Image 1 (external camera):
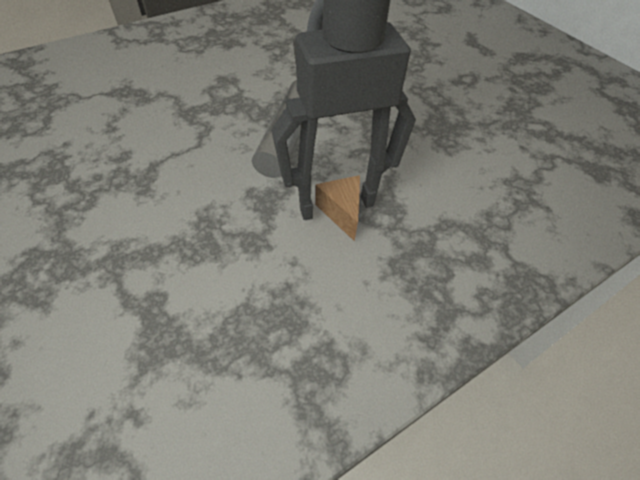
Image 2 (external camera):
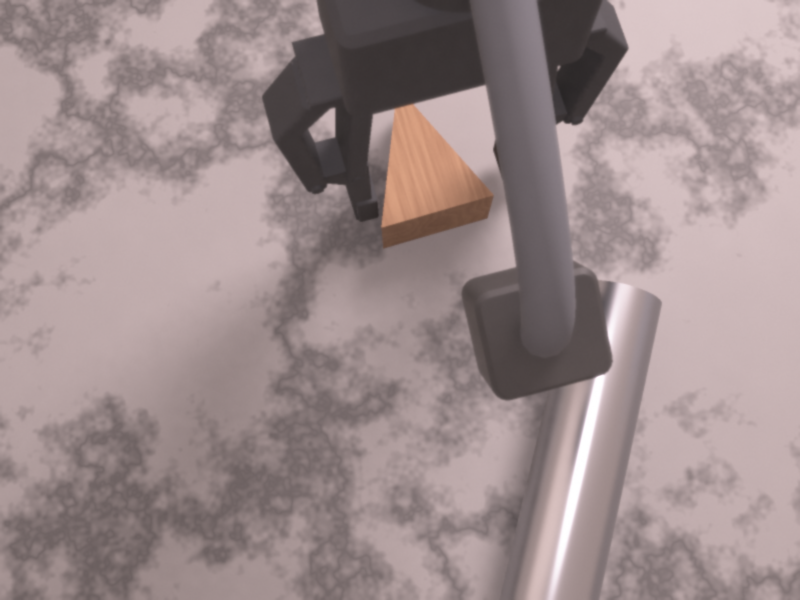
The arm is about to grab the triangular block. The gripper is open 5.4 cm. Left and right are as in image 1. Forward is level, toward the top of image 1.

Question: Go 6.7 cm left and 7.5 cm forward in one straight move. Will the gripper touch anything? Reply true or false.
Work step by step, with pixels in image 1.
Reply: Path of the gripper's tip: (337, 207) to (275, 154)
Height above the table: 1.0 cm to 1.0 cm
After 0.4 cm, a finger hits the triangular block at (359, 180).
Answer: true
